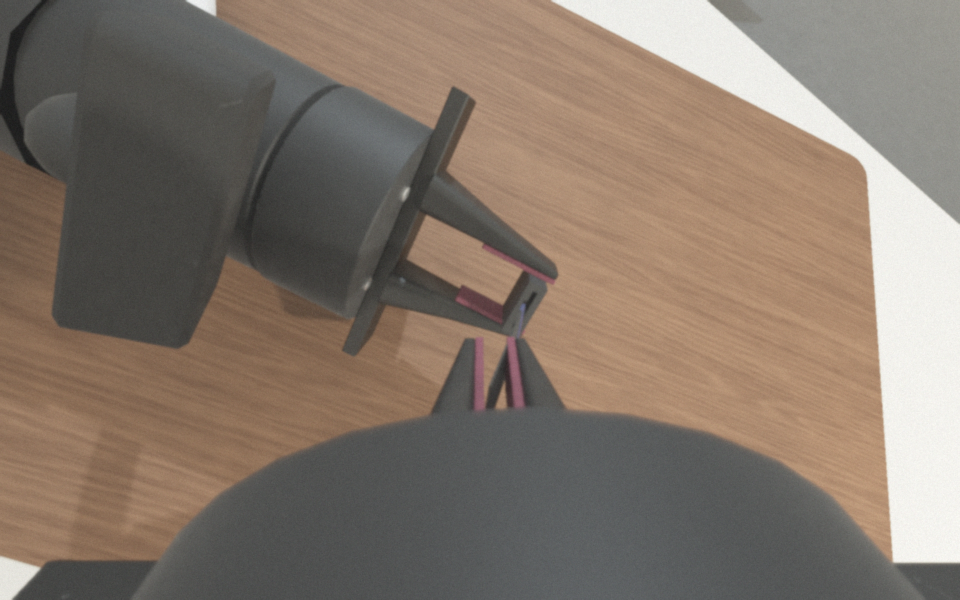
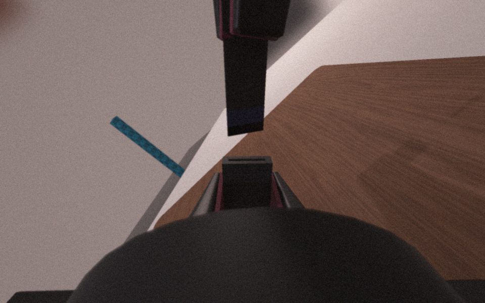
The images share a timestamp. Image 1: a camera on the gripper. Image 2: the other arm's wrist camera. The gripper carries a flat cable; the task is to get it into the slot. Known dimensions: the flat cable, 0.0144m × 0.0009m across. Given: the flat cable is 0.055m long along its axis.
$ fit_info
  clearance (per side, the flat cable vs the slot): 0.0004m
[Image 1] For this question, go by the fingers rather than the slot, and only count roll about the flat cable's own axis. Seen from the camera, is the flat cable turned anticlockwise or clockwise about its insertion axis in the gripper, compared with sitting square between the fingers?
Clockwise

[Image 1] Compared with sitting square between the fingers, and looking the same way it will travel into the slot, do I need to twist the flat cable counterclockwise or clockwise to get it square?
counterclockwise

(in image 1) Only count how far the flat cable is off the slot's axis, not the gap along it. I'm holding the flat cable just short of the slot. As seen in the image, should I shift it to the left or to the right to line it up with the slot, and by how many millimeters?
To the right, 1.2 mm

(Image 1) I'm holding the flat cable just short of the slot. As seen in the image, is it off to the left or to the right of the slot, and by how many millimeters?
To the left, 1.2 mm

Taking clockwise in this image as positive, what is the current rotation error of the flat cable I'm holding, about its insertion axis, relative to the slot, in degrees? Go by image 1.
-18.8°

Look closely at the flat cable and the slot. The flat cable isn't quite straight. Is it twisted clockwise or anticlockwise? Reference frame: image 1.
anticlockwise

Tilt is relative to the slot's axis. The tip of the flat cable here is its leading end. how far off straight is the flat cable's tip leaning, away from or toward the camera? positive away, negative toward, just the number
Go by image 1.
+5.3°

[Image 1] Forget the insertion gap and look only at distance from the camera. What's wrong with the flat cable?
Too close to the camera.

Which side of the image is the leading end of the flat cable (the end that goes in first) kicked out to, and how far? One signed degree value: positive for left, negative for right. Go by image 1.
-7.9°

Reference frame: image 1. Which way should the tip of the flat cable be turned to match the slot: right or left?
Left
